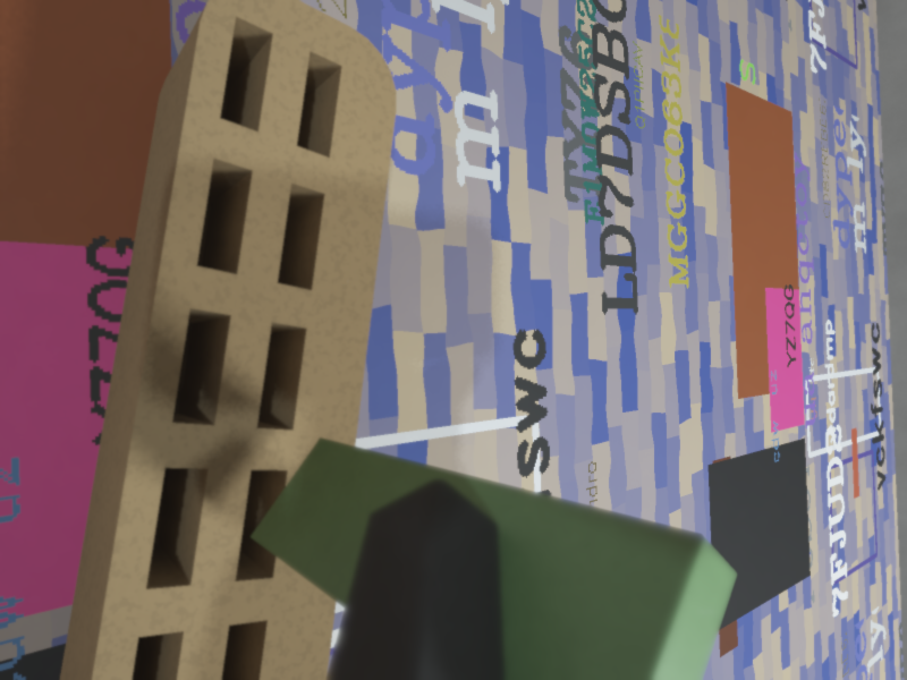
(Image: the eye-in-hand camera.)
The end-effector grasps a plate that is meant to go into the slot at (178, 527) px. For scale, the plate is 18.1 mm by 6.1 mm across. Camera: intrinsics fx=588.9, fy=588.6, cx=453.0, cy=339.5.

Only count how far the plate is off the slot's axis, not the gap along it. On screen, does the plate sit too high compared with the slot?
Yes
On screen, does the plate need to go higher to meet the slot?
No
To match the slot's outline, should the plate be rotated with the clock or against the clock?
against
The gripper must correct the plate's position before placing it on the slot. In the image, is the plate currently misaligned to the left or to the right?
To the right
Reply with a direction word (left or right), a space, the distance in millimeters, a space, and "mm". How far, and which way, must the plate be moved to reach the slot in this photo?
left 16 mm
